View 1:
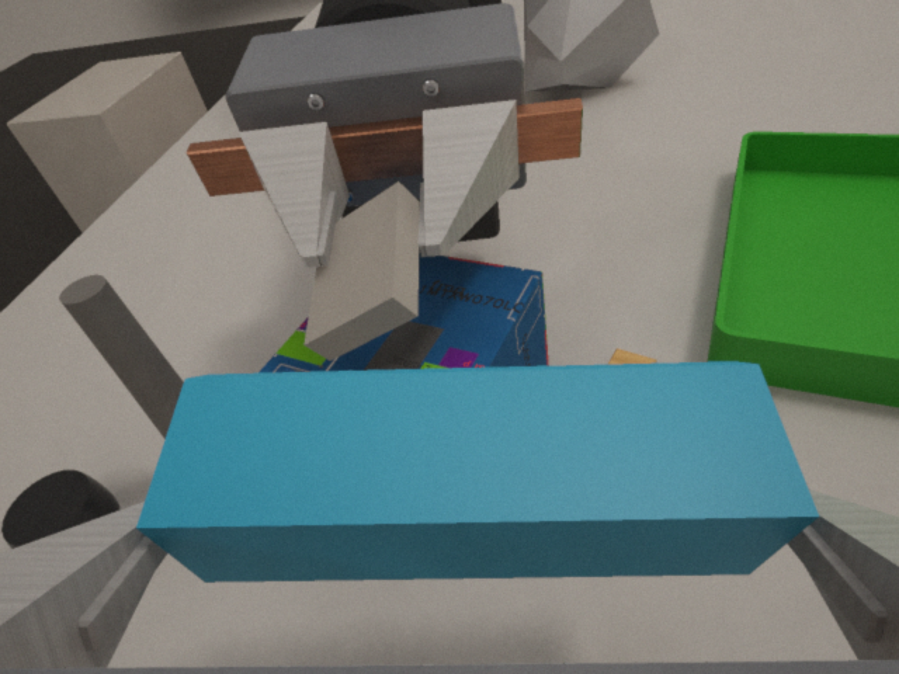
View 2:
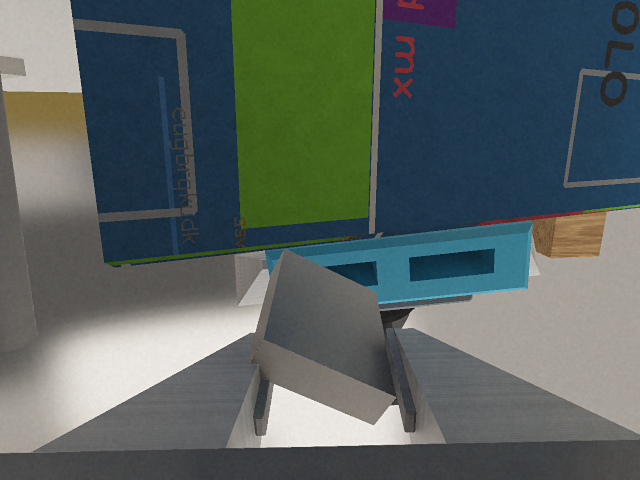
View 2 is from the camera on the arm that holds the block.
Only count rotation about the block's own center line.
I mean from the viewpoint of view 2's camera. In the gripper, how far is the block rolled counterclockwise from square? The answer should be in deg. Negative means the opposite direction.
-30
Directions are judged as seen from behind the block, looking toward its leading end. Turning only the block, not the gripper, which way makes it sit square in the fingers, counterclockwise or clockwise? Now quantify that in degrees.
30 degrees counterclockwise
